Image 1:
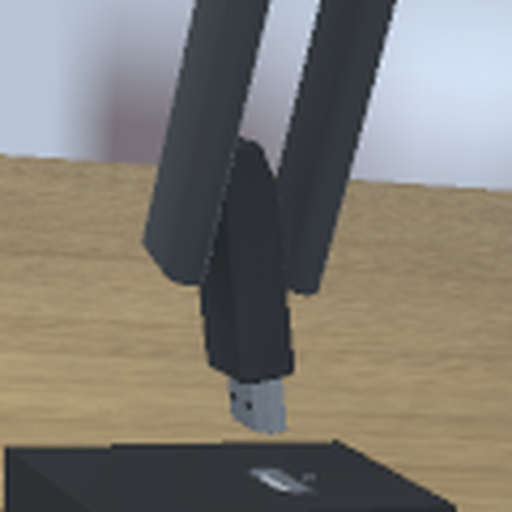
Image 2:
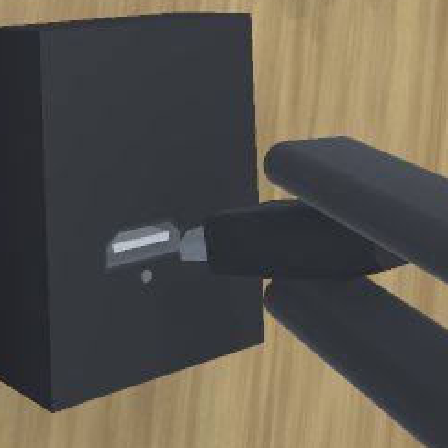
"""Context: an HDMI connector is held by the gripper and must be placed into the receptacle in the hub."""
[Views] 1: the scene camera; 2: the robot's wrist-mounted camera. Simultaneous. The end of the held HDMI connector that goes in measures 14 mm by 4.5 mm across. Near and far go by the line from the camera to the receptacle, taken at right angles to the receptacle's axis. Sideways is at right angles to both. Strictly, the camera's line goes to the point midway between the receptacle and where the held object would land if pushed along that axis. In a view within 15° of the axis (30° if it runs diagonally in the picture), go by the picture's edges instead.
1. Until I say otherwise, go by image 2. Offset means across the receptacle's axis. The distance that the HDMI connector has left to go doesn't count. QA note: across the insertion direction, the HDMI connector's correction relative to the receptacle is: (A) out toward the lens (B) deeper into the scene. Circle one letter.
A

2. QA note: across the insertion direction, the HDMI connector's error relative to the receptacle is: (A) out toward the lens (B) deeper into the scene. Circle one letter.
B

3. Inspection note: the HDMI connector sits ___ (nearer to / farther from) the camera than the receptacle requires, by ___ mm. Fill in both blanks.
Farther from, 8.1 mm

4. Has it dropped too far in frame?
No

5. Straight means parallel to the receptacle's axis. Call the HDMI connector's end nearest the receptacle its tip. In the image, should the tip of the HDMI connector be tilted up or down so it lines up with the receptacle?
up

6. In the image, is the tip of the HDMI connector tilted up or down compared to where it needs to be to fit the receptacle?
down
